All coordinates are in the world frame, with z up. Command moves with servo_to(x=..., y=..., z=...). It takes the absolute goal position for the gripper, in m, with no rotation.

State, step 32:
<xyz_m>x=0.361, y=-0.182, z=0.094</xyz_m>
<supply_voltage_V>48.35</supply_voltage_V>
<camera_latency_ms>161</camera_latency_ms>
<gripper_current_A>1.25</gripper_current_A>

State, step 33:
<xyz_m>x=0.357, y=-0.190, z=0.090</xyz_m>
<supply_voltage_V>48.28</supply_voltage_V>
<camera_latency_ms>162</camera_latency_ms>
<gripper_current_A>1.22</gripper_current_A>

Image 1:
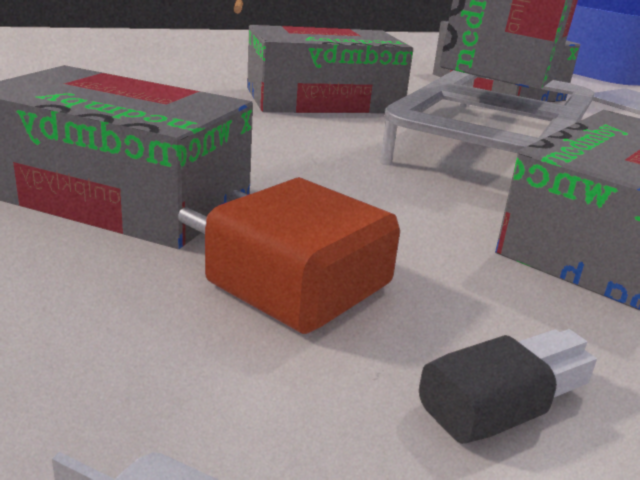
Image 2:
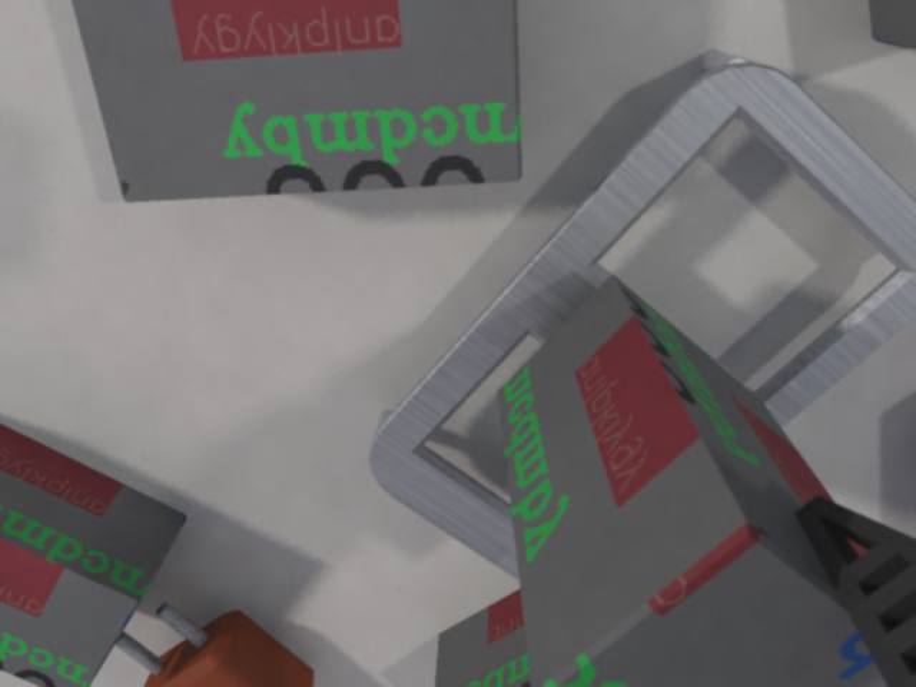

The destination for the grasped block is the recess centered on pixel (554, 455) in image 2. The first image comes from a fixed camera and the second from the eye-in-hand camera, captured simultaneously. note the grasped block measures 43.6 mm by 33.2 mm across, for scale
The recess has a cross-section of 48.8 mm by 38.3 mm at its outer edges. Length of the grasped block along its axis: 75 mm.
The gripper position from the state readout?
x=0.357, y=-0.190, z=0.090
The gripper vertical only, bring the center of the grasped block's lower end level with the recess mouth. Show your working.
Now at x=0.357, y=-0.190, z=0.090
Move by x=0.000, y=0.000, z=-0.011
x: 0.357 + 0.000 = 0.357
y: -0.190 + 0.000 = -0.190
z: 0.090 - 0.011 = 0.079
Answer: servo_to(x=0.357, y=-0.190, z=0.079)
